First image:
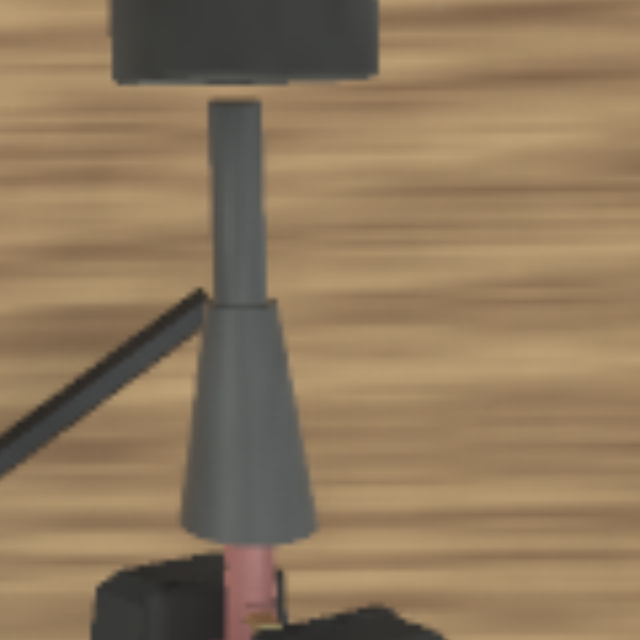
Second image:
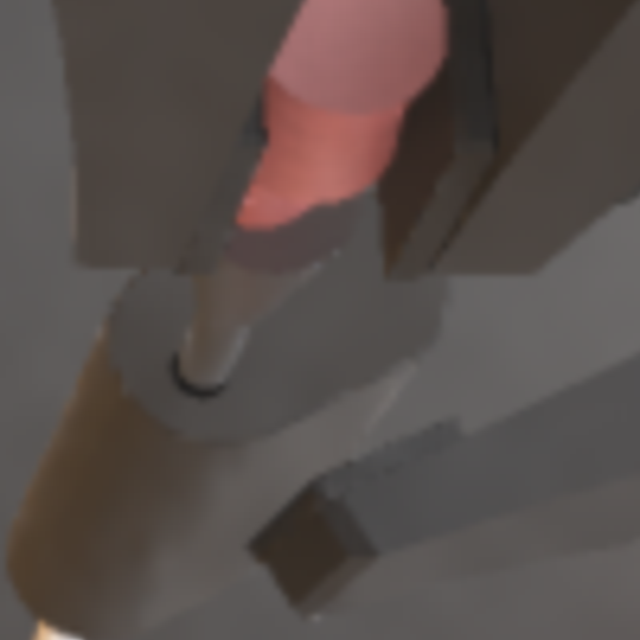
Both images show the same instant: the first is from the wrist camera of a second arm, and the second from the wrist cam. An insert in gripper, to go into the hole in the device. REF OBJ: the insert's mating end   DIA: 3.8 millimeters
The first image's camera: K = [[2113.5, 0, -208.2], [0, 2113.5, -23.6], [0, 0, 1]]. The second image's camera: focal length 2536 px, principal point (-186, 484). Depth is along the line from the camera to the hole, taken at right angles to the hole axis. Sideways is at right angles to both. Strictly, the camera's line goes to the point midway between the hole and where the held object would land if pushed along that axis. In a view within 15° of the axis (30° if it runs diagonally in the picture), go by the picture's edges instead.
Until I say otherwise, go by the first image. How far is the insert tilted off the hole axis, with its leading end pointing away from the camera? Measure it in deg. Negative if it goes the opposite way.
-8
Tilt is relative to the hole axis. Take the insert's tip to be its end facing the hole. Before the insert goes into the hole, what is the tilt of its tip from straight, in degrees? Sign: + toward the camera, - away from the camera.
+8°
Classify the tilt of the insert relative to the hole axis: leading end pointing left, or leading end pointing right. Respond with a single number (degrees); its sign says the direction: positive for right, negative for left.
0
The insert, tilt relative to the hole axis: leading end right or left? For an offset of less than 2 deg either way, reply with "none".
none
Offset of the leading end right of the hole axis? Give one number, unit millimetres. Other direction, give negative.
0.0
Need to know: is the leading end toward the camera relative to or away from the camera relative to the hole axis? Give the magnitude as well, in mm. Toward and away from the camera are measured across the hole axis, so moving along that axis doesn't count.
0.0 mm
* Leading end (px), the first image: (234, 101)
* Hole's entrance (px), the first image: (234, 83)
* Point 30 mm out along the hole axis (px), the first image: (244, 514)
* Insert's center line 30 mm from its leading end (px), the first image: (248, 517)
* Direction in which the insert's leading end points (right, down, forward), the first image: [-0.04, -1.00, -0.06]
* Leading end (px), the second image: (204, 363)
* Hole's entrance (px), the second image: (200, 370)
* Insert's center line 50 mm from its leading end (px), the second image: (341, 42)
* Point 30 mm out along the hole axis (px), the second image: (316, 164)
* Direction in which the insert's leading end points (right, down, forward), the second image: [0.01, 0.28, 0.96]
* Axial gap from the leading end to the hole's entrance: 1.2 mm
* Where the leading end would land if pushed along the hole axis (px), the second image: (200, 370)
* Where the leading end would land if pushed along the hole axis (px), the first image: (233, 83)
